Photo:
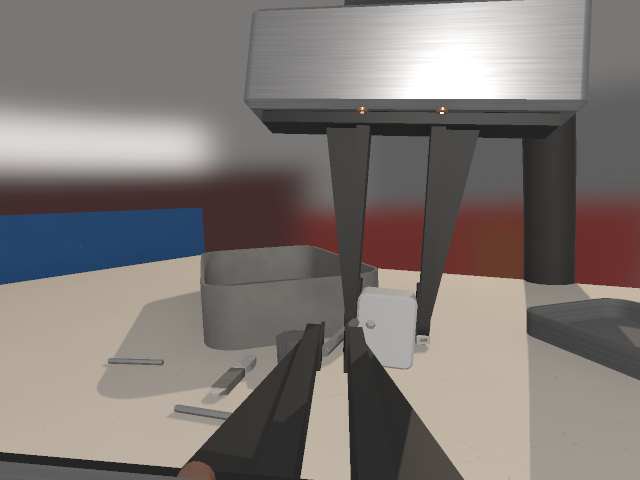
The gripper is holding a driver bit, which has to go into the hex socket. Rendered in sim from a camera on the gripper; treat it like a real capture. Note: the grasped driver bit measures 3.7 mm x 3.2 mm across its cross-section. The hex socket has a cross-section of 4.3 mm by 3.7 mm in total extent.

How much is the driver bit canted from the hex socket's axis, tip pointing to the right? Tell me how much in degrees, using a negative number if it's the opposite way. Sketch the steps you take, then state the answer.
Tip at (355, 322)
30 mm back along its center line: (333, 343)
If it were straight, that would be at (345, 345)
The difference has a component of 12.7 px to the left
At about 2.92 px/mm, that's 12.7 / 2.92 = 4.3 mm
Its rear end leans asin(4.3 / 30) = 8° that way, so its tip points to the right
=> 8
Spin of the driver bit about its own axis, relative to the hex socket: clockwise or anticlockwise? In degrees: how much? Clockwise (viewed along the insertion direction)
Can't tell exactly from this view: somewhere between 16° clockwise and 12° anticlockwise. I'd look again from closer, or from another side.
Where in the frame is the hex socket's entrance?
(370, 324)
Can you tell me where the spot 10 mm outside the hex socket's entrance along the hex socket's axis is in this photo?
(368, 331)
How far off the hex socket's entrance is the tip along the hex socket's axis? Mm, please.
0.4 mm
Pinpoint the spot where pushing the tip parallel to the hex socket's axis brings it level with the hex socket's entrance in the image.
(355, 321)
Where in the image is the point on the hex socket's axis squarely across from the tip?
(370, 324)
